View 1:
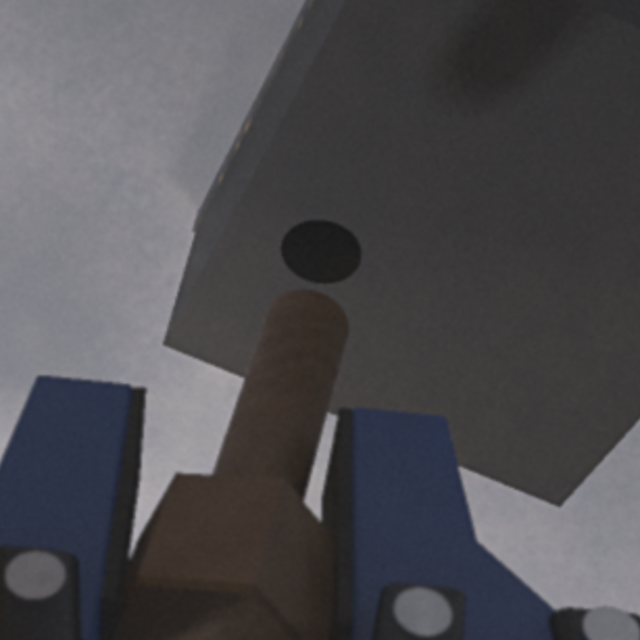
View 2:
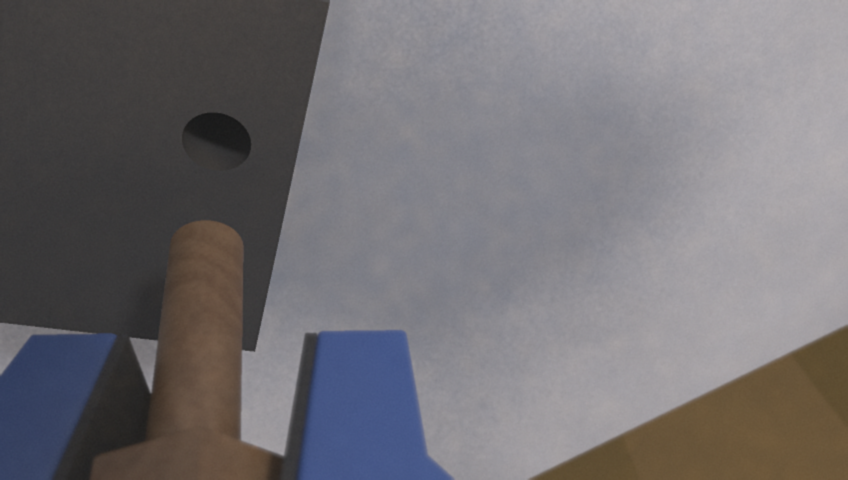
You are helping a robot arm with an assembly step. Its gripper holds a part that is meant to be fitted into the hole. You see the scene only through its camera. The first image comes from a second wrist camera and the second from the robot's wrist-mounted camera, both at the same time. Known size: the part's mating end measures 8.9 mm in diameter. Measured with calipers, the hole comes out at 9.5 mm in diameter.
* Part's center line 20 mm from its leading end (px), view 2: (198, 371)
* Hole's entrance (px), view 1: (321, 252)
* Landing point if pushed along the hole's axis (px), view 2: (222, 170)
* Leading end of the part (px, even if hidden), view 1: (308, 321)
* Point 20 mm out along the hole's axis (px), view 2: (197, 227)
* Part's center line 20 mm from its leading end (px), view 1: (270, 445)
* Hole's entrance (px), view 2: (216, 142)
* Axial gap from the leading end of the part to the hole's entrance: 17.5 mm
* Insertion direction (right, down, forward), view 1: [0.13, -0.66, 0.74]
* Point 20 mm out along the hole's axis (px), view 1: (299, 369)
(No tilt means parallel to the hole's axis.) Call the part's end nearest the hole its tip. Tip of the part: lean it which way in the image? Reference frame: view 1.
Left
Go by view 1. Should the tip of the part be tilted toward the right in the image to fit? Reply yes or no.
no
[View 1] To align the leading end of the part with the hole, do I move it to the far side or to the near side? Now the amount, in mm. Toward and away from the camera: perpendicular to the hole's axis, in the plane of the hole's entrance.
4.7 mm to the far side
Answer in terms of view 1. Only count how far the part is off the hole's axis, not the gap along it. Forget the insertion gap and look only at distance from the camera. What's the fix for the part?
Move it away from the camera.
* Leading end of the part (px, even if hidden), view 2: (207, 245)
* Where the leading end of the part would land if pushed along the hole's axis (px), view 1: (327, 220)
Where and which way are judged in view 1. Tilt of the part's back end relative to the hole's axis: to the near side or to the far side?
Near side
